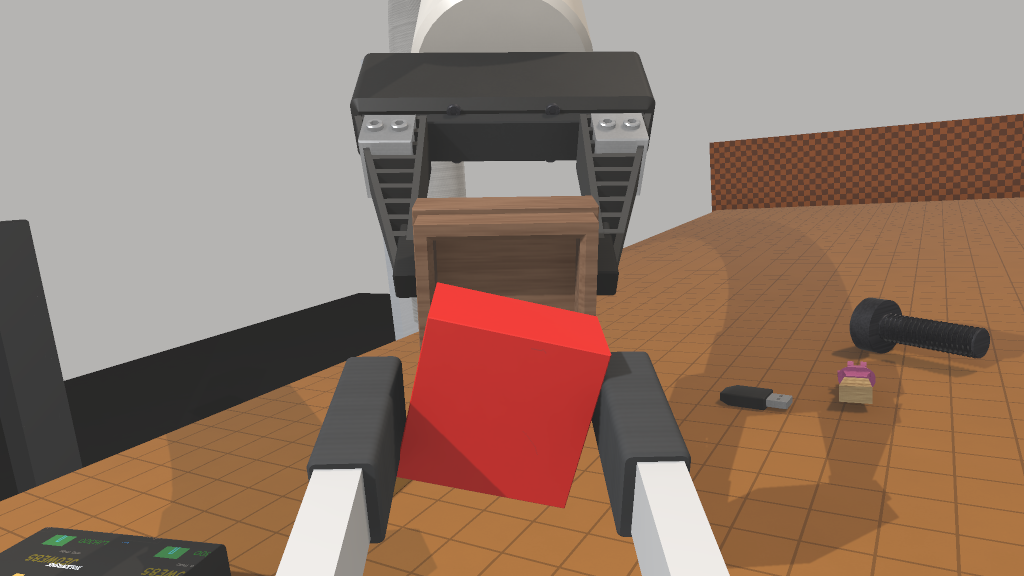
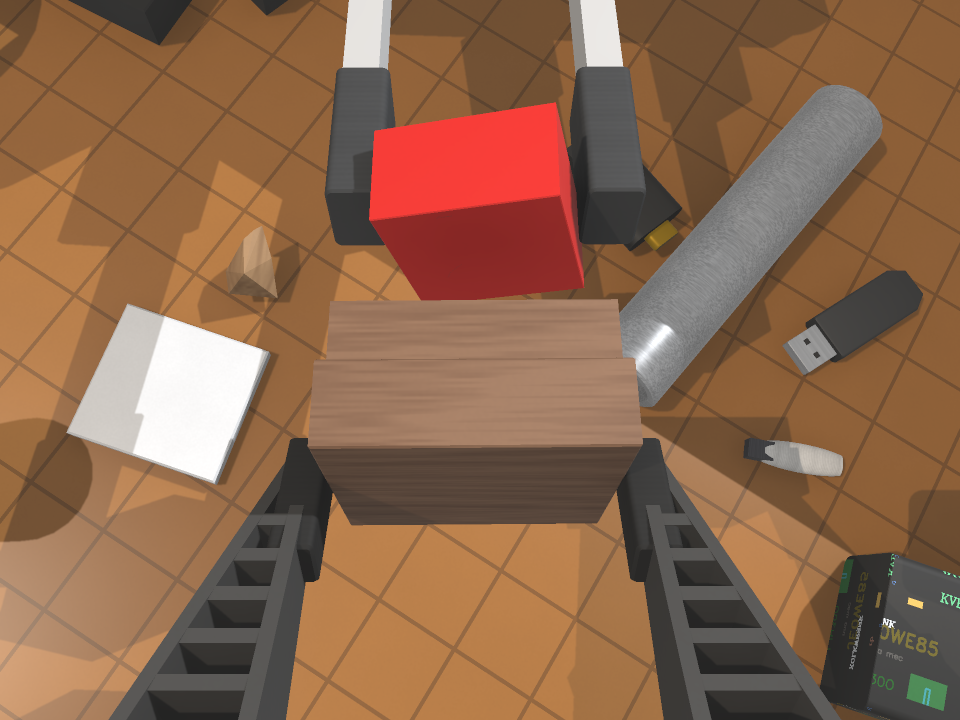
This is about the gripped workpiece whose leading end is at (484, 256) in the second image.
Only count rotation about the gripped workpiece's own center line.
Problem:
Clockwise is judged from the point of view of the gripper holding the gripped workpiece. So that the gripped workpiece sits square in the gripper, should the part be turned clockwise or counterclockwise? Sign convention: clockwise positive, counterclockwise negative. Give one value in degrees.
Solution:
-14
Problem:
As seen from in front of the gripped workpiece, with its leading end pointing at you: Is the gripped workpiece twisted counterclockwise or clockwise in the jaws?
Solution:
counterclockwise
